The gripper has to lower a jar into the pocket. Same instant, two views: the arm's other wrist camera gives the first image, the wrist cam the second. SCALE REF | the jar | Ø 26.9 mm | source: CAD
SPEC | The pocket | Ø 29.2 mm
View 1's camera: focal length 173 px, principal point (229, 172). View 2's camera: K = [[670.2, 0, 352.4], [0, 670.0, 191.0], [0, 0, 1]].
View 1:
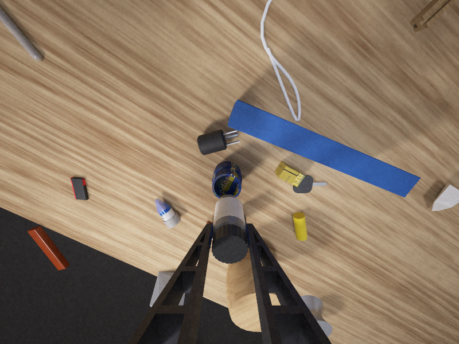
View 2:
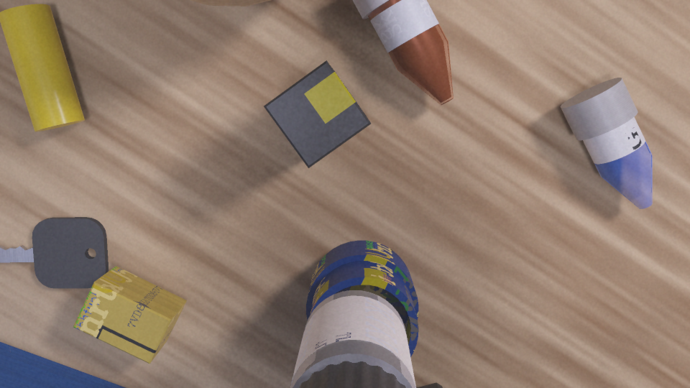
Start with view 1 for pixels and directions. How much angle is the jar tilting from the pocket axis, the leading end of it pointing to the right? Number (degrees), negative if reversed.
-1
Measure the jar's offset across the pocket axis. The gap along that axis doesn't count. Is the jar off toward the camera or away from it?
away
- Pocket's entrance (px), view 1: (226, 187)
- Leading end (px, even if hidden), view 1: (228, 205)
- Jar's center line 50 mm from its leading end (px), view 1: (229, 240)
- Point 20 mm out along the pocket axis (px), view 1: (226, 195)
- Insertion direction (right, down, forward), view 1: [0.00, -0.34, 0.94]
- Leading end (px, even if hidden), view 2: (355, 337)
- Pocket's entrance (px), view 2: (363, 330)
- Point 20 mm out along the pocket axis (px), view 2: (364, 356)
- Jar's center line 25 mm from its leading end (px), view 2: (353, 375)
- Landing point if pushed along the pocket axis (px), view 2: (354, 306)
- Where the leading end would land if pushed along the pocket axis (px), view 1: (229, 193)
